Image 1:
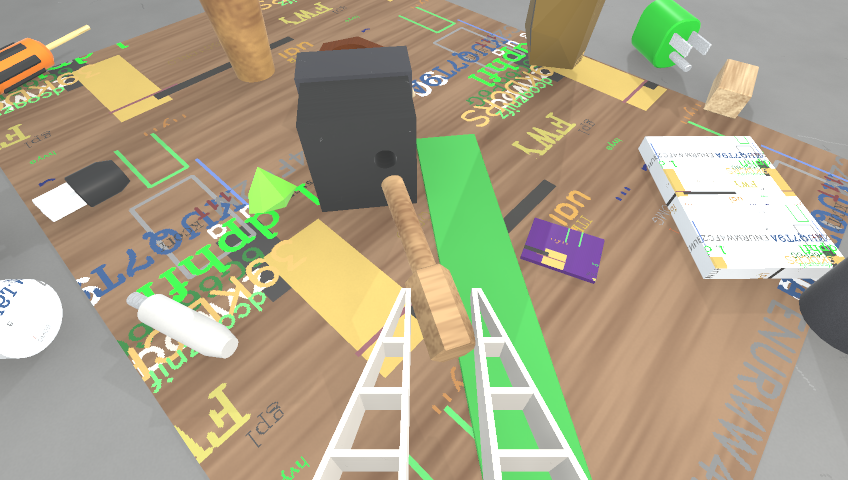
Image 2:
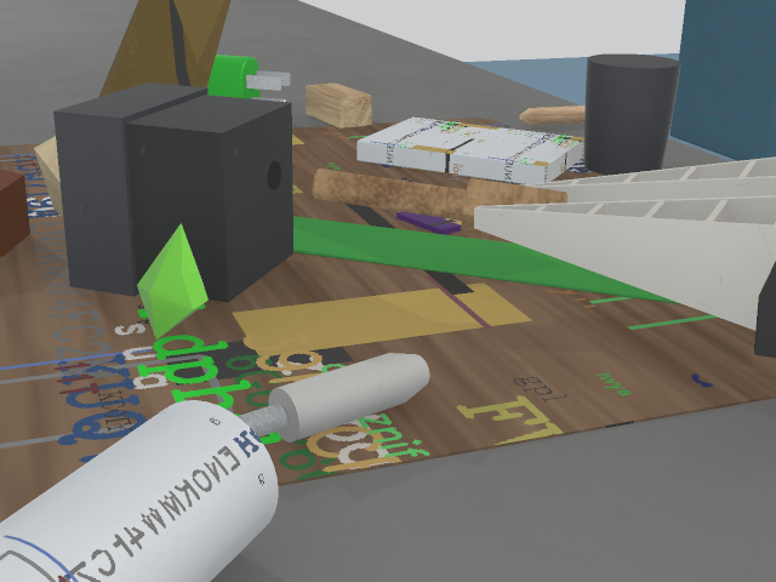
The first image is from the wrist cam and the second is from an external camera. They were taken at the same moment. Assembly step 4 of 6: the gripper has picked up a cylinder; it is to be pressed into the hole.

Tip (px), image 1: [391, 182]
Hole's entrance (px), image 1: [385, 159]
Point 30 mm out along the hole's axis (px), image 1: [391, 213]
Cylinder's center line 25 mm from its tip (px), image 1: [410, 231]
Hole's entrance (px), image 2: [274, 175]
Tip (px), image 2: [315, 183]
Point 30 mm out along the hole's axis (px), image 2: [370, 186]
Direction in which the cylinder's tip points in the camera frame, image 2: [-0.98, -0.15, 0.09]
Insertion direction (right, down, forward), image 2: [-0.95, -0.14, 0.30]
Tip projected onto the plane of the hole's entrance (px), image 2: [276, 178]
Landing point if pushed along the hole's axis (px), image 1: [389, 161]
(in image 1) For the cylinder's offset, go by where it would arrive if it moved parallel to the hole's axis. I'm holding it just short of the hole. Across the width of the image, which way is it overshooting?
To the right.
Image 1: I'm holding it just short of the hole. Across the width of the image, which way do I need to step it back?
To the left.
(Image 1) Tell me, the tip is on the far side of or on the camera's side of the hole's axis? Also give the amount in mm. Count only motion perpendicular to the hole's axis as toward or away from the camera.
Far side, 1.3 mm
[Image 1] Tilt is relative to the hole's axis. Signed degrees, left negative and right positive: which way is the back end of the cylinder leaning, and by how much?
+11°
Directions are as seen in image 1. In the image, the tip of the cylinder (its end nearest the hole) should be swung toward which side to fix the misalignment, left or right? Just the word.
right
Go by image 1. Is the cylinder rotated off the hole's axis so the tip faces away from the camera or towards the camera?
Towards
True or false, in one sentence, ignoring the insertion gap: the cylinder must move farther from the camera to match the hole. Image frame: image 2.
False, it must not move farther from the camera.
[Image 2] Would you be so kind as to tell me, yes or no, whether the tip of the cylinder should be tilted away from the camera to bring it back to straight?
Yes
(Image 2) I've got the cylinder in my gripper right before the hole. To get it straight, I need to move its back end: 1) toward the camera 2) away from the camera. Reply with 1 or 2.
1
